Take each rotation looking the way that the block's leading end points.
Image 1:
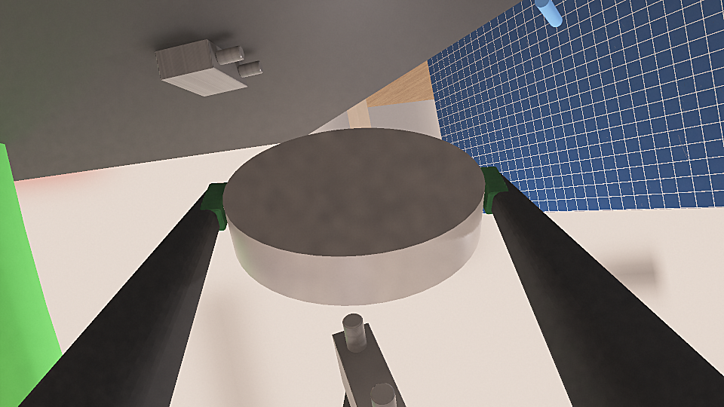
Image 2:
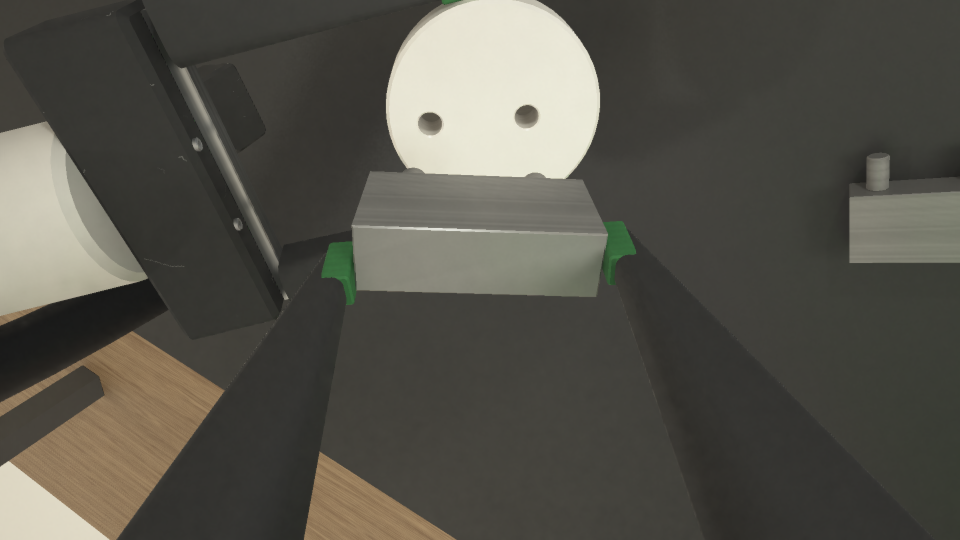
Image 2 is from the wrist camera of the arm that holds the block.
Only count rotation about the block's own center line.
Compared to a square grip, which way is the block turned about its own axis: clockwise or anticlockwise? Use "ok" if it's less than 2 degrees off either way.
clockwise
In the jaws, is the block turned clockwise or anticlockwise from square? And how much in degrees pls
6.8 degrees clockwise
